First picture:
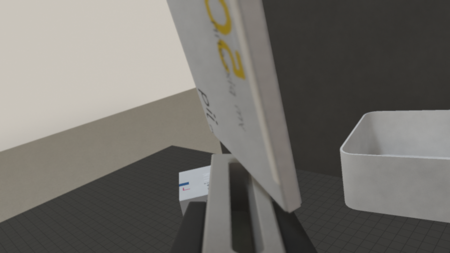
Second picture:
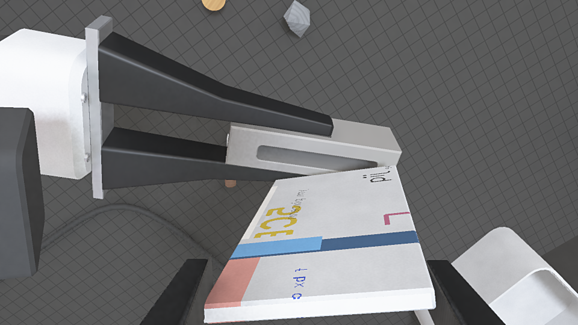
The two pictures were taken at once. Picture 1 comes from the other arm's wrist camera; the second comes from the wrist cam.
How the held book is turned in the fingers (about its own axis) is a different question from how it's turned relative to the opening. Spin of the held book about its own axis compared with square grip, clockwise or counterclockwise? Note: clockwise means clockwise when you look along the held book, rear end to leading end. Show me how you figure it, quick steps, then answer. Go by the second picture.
Across its leading end, its midline runs from (277, 185) to (395, 170)
Square in the fingers, that would run from (276, 175) to (395, 180)
So it's rolled about 10° counterclockwise
Answer: Counterclockwise

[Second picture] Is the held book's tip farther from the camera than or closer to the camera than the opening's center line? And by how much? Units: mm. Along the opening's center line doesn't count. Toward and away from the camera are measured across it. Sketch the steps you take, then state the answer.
The second picture: leading end at (334, 177), opening at (318, 161)
The first picture: leading end at (248, 161), opening at (242, 195)
Let g be the gap along the axis, d the offset away from the second picture's camera, and s the offset to the right in the second picture
s ≈ 6.7 mm
In the second picture it looks 10.4 mm out along the axis: 0.56 g + 0.83 d - 0.02 s = 10.4
In the first picture it looks 13.2 mm out along the axis: 0.88 g + 0.22 d + 0.41 s = 13.2
Solving: g = 10.5 mm, d = 5.6 mm
Answer: 5.6 mm farther

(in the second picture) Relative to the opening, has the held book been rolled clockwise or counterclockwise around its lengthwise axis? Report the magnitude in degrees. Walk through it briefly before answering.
Across its leading end, its midline runs from (277, 185) to (395, 170)
Matched to the opening, that would run from (277, 163) to (393, 193)
So it's rolled about 23° counterclockwise
Answer: 23° counterclockwise

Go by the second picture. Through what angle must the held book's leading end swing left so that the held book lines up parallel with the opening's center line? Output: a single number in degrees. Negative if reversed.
7

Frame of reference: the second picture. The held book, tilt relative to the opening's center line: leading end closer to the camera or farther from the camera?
Farther

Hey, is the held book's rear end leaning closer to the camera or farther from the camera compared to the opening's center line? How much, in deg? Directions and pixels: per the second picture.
20° closer

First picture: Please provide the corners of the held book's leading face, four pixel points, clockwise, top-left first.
(212, 131), (221, 127), (299, 205), (288, 212)

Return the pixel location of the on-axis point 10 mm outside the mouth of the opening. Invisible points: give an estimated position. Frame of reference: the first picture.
(243, 170)

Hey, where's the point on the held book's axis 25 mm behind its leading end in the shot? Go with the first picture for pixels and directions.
(232, 107)

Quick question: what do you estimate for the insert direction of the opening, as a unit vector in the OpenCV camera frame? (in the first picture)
[0.00, 0.96, 0.28]

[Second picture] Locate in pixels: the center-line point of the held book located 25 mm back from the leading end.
(332, 193)

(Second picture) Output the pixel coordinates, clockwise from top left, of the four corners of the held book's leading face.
(276, 181), (394, 166), (395, 174), (277, 188)

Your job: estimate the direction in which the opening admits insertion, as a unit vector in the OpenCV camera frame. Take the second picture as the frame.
[-0.06, -0.55, 0.83]

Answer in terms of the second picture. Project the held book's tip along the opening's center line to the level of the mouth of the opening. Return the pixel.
(332, 167)

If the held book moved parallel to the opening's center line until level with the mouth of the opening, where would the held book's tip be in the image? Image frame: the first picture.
(247, 185)

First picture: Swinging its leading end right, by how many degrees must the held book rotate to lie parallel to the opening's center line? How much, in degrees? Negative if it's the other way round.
-14

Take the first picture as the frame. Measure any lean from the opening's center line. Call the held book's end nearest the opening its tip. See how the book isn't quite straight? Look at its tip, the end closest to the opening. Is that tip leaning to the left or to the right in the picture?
Right
